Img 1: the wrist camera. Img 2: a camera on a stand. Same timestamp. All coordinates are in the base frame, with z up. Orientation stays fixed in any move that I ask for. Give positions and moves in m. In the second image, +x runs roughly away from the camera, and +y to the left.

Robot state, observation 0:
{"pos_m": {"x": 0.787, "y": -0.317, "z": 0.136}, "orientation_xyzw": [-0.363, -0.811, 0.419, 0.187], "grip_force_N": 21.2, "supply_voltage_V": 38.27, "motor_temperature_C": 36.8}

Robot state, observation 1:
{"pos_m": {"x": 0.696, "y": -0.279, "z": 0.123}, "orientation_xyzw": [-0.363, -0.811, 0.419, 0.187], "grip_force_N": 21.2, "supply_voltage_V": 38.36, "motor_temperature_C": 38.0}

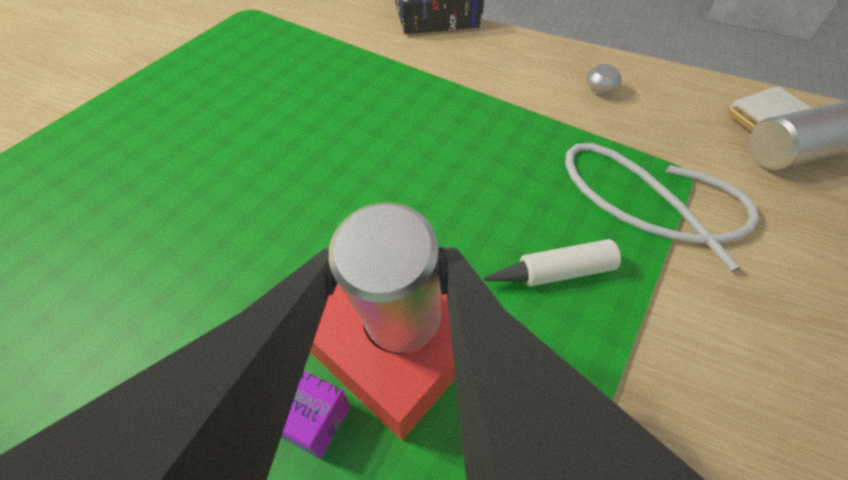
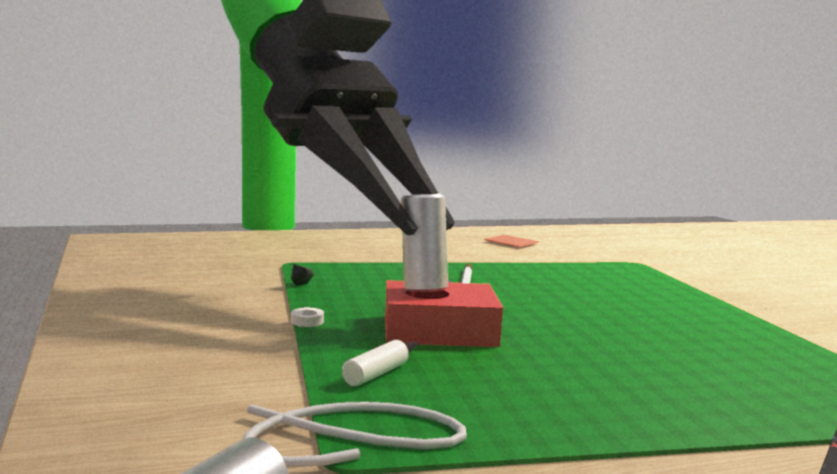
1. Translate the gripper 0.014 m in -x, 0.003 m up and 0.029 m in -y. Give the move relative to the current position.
{"x": -0.014, "y": -0.029, "z": 0.003}
